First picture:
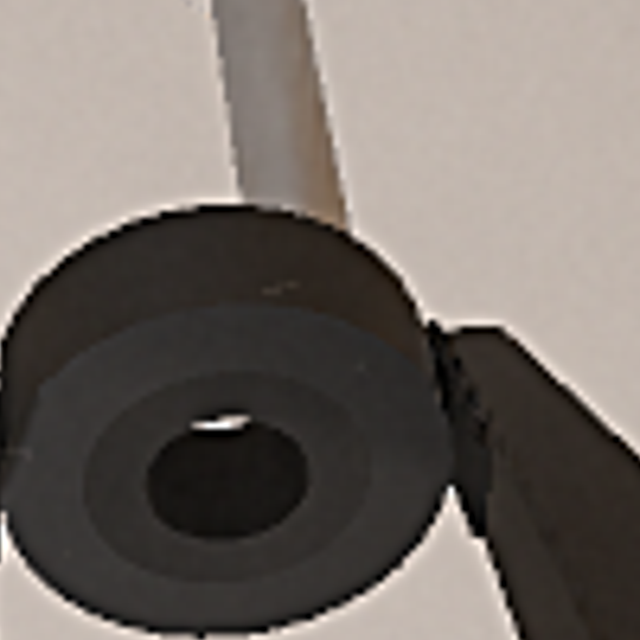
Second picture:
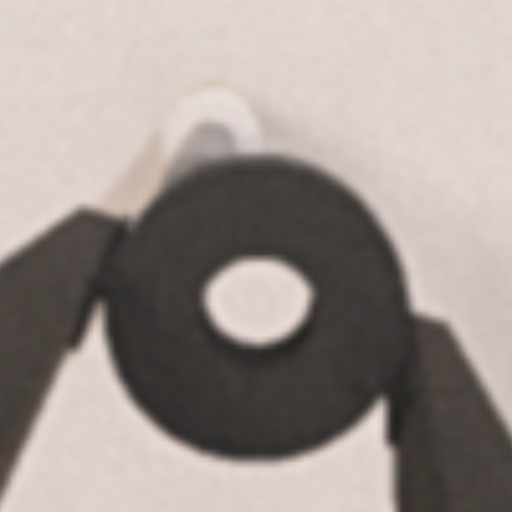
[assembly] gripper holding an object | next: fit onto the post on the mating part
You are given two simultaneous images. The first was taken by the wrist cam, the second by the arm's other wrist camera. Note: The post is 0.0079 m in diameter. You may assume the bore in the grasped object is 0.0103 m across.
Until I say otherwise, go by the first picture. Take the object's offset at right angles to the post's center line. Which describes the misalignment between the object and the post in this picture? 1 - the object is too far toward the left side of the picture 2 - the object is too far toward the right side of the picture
1

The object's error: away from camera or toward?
Toward the camera.

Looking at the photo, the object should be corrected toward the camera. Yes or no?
No
